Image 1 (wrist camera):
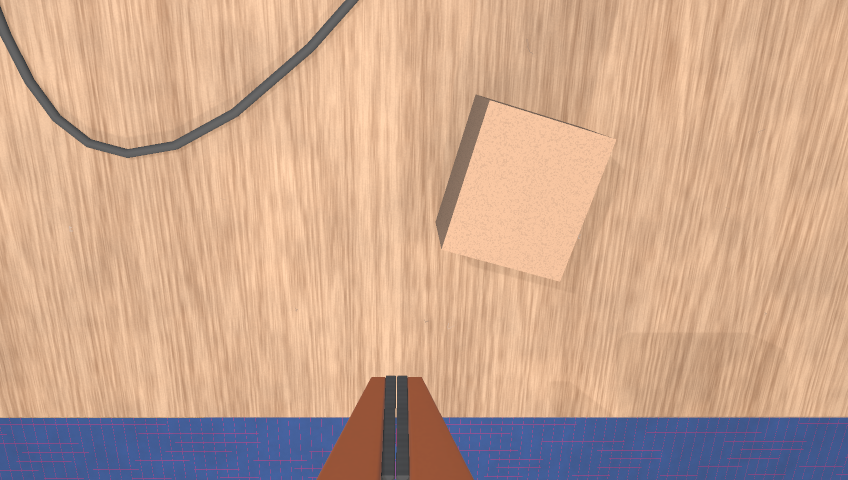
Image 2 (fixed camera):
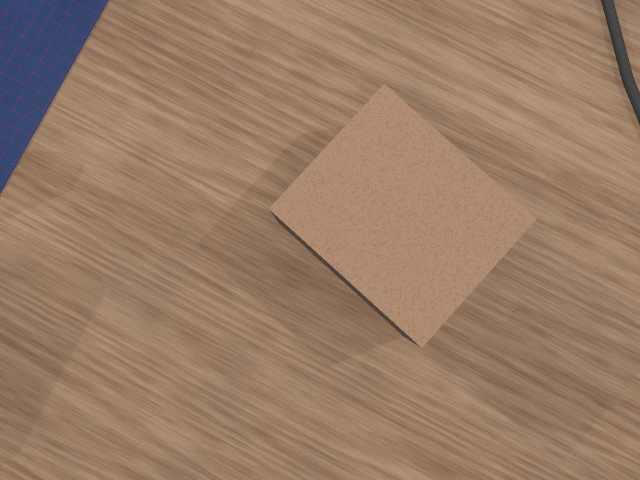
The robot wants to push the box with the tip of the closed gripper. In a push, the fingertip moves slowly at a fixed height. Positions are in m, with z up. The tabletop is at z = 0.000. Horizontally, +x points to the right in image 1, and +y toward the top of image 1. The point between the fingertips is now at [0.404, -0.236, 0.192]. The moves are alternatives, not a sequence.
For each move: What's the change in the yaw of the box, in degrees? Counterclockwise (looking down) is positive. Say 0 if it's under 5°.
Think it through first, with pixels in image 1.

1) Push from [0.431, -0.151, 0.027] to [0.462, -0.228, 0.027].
Center of mass: [516, 185]
Path: [456, 10] to [516, 182]
The line of the push goes through the center of mass.
That leaves almost no lever to turn it.
Answer: 0

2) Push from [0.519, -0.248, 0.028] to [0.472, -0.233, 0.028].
Center of mass: [516, 185]
Path: [630, 220] to [537, 193]
The line of the push goes through the center of mass.
That leaves almost no lever to turn it.
Answer: 0
